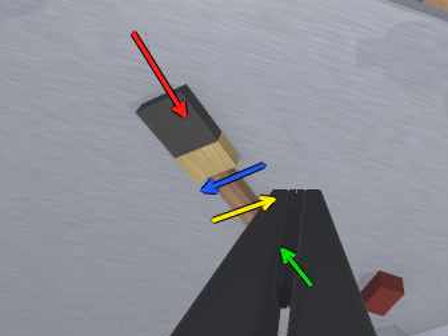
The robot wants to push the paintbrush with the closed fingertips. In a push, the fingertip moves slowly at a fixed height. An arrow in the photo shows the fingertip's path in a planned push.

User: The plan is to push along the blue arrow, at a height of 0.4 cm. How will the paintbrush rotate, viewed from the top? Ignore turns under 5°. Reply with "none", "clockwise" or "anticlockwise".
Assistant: clockwise
